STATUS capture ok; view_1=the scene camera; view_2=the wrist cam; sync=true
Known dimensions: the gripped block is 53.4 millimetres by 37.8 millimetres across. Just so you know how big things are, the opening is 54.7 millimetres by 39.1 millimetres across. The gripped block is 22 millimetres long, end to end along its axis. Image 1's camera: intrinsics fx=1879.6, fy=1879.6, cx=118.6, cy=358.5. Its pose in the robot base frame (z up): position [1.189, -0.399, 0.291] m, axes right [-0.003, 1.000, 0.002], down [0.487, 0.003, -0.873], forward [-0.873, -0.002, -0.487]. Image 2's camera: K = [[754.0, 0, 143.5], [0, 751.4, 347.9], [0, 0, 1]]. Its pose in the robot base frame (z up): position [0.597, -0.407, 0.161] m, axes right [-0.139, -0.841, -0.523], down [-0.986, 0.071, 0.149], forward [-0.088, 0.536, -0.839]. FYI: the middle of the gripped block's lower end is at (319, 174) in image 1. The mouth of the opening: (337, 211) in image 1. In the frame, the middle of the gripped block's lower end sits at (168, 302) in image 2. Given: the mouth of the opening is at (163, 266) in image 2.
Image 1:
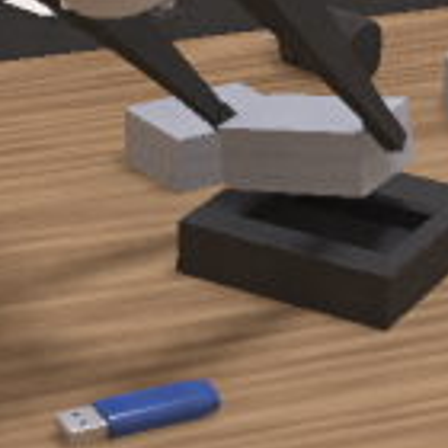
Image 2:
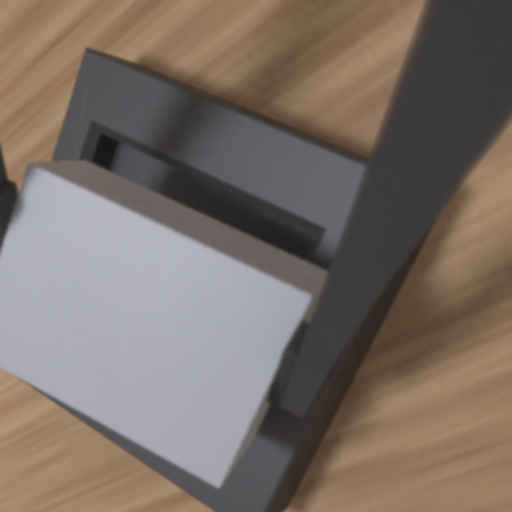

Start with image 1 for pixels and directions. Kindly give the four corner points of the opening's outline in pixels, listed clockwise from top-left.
(240, 213), (294, 175), (434, 209), (384, 251)
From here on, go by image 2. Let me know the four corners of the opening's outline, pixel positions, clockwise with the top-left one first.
(95, 132), (313, 234), (234, 406), (44, 291)
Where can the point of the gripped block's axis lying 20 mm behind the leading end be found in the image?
(129, 323)
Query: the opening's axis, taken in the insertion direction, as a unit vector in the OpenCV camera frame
[0.52, -0.15, 0.84]
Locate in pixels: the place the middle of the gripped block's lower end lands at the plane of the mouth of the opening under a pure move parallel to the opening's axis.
(192, 297)
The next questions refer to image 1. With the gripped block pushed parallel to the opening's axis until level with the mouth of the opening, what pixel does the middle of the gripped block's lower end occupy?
(317, 202)
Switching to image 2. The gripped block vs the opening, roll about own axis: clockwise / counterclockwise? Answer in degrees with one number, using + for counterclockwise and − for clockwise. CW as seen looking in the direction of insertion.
-0.7
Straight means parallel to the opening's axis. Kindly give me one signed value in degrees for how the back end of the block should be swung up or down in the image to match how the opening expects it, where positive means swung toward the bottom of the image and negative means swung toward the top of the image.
-6.3°
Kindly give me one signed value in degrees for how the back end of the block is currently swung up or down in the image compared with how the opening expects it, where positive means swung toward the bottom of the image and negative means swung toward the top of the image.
+6.3°
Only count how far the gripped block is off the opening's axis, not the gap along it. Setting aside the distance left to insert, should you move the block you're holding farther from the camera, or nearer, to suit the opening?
Farther
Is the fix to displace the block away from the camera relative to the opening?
Yes
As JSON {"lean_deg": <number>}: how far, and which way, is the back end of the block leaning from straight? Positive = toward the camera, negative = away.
{"lean_deg": 8.7}
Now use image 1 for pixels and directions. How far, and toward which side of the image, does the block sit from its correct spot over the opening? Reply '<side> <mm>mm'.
left 7mm
